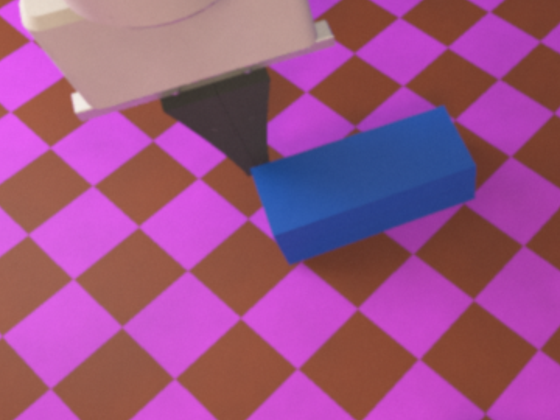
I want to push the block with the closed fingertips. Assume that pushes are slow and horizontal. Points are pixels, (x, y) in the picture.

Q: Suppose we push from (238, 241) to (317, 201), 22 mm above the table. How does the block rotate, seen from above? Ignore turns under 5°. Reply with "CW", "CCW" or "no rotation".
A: no rotation
